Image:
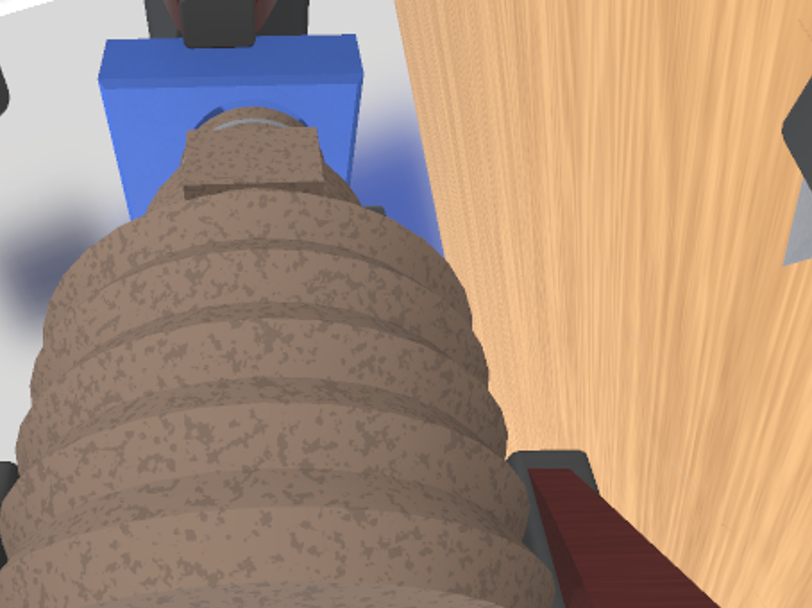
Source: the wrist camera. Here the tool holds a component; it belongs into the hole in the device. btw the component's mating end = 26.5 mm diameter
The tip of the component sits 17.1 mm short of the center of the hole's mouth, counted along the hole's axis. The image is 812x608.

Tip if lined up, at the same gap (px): (253, 218)
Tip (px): (252, 174)
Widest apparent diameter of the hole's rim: 134 px
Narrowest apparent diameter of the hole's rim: 120 px
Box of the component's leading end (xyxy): [183, 106, 321, 231]
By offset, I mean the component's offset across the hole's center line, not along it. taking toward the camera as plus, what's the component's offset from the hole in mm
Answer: +9.7 mm
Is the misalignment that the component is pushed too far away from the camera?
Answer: No
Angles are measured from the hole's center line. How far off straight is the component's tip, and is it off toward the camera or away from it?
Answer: 2°, away from the camera
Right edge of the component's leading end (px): (321, 173)
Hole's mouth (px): (252, 165)
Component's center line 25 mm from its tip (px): (255, 268)
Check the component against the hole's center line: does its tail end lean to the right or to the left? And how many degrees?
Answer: 0°
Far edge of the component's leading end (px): (253, 231)
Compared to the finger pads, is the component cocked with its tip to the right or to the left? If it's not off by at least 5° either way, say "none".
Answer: none
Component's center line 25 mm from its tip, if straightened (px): (254, 271)
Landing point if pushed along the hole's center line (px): (251, 120)
